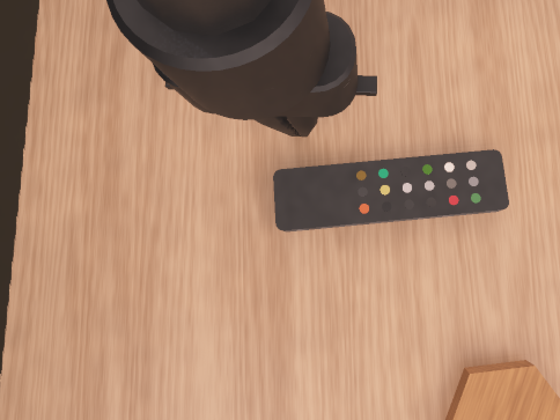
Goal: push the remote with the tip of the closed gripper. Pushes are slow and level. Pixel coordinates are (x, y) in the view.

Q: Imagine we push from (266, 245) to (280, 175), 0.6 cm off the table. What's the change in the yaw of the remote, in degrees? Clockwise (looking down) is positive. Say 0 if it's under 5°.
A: 20
